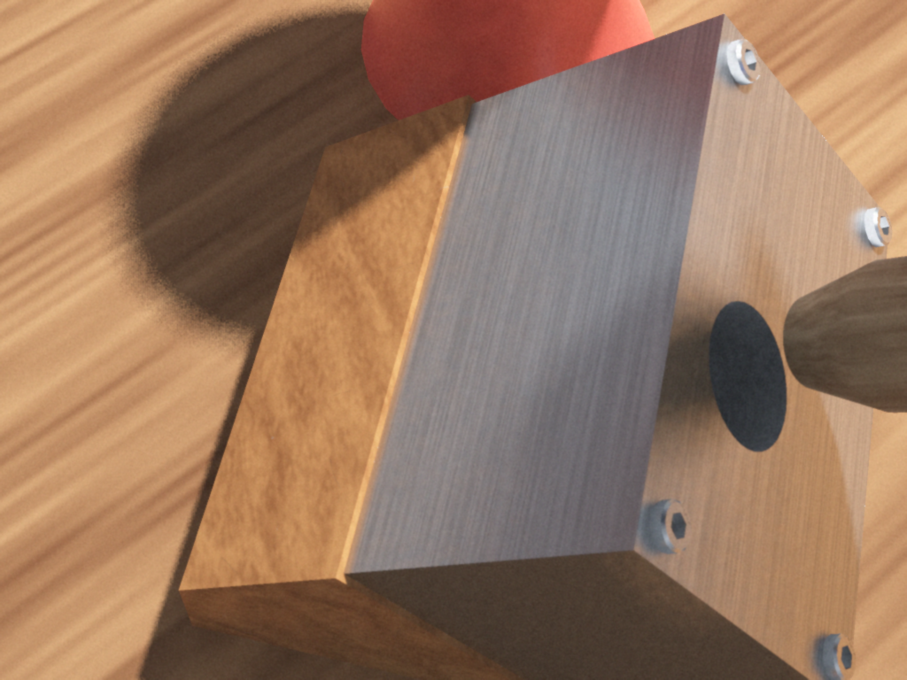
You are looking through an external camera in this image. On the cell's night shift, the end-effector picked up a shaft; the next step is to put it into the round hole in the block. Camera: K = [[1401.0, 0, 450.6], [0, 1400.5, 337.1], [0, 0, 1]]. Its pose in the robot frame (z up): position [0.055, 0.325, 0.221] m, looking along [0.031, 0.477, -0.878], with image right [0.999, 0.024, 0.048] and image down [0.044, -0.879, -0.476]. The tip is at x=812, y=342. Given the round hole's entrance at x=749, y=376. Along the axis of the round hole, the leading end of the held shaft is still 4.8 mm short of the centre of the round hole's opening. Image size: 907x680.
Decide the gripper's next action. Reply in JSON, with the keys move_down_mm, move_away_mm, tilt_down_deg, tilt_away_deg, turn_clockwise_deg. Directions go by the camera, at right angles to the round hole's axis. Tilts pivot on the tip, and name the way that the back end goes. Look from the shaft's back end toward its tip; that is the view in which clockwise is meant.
{"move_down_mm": 3.2, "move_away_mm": -11.5, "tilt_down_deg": -5, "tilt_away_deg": 10, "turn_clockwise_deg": 0}

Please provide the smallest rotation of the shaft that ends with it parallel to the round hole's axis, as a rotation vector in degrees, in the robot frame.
[-5, 7, 7]

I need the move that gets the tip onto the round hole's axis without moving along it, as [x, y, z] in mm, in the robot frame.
[-6.9, -7.9, 5.7]

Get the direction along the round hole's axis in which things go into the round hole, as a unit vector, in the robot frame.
[-0.72, 0.14, -0.68]

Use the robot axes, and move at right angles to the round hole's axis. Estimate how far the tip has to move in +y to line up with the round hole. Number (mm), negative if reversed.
-8
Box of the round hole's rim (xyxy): [709, 301, 786, 451]
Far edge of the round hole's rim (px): x=784, y=369
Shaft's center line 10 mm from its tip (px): x=871, y=337
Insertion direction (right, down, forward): [-0.75, 0.16, 0.64]
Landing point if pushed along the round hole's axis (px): x=782, y=347
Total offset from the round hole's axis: 12 mm
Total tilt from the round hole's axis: 11°
